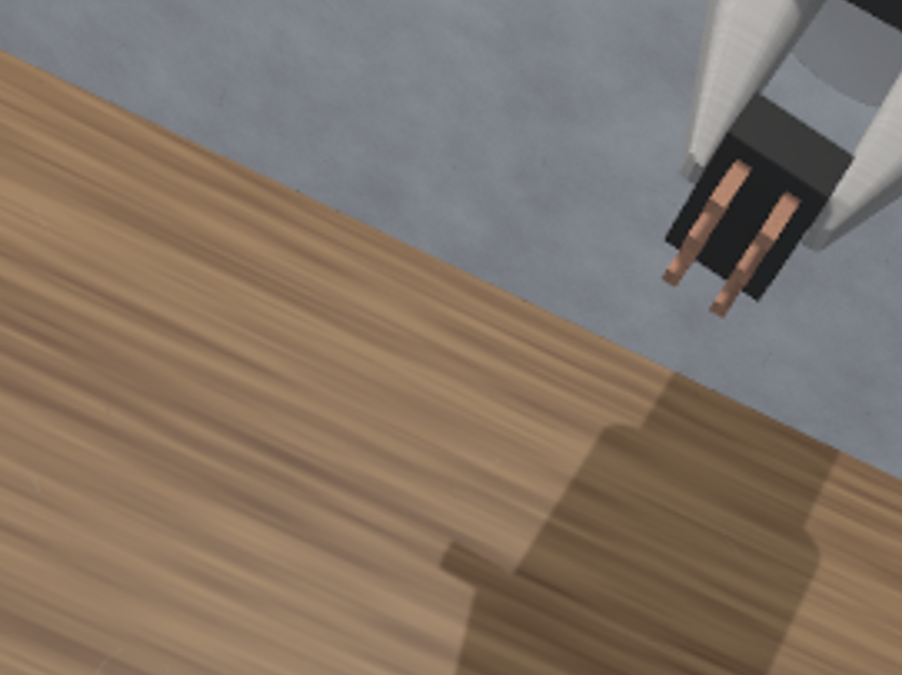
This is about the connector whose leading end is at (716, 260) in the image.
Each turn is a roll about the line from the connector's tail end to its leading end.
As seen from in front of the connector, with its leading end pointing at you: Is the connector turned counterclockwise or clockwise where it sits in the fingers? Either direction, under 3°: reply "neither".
clockwise
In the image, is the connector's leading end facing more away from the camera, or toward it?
toward
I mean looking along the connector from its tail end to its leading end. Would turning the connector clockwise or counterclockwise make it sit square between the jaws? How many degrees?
4.7° clockwise
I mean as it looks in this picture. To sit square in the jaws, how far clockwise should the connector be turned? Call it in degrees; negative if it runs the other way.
-4.7
